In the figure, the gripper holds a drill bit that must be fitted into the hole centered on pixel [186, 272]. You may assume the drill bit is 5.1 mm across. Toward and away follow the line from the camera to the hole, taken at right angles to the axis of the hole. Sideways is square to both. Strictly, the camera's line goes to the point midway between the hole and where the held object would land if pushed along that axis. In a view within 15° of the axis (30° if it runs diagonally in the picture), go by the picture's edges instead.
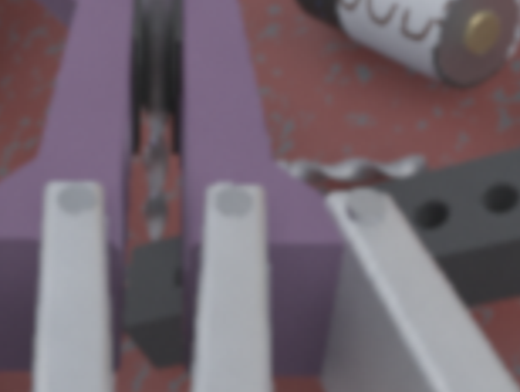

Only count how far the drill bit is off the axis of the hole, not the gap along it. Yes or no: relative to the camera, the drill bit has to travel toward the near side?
Yes

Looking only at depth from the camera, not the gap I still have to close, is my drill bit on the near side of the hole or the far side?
It's on the far side.

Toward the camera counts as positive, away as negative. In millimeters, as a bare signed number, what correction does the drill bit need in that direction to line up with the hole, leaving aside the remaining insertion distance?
6

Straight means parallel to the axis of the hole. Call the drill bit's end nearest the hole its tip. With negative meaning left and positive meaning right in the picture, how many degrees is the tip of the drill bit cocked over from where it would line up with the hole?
-25°

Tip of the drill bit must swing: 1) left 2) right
2
